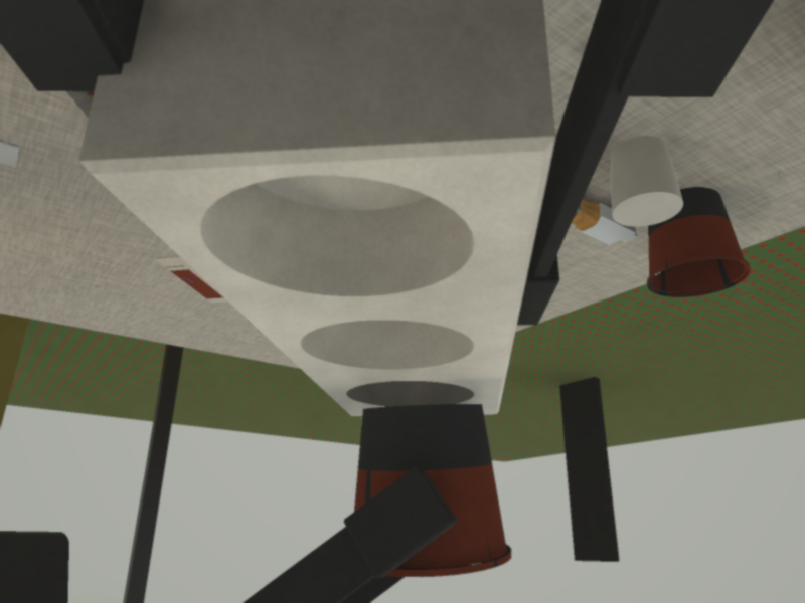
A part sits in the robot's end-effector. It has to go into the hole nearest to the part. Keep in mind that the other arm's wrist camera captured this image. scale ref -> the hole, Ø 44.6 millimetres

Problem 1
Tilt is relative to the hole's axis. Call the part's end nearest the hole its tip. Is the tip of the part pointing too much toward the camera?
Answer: Yes
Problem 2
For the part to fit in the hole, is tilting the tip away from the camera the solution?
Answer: Yes
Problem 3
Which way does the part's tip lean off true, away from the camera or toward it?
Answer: Toward
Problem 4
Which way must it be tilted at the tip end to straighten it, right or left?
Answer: right
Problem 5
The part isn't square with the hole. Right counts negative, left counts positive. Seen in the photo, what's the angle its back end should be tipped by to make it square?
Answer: 2.3°
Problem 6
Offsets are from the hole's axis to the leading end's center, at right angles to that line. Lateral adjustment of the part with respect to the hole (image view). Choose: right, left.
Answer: Left
